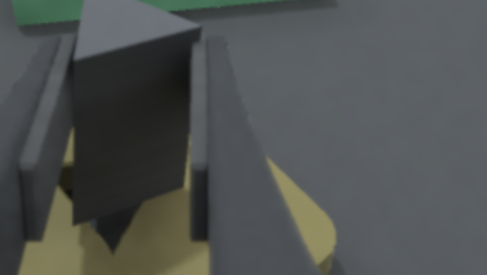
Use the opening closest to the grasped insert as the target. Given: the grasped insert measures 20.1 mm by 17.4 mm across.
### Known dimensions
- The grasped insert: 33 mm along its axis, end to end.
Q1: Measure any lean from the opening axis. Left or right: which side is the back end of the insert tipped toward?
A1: Right

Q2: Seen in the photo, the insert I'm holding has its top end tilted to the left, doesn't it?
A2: No

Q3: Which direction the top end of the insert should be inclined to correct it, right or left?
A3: It should be inclined to the left.

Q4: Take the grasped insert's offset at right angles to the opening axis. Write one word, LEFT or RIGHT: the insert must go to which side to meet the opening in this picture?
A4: LEFT

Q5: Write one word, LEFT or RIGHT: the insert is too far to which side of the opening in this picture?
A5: RIGHT

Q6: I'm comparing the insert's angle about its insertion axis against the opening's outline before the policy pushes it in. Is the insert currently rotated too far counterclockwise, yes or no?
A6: No.

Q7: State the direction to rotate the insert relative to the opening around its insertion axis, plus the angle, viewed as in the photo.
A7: counterclockwise, 38°

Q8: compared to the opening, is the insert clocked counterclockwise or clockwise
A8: clockwise

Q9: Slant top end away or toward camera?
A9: toward

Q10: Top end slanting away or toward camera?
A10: away

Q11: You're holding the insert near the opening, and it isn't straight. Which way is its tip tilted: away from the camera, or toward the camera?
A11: toward
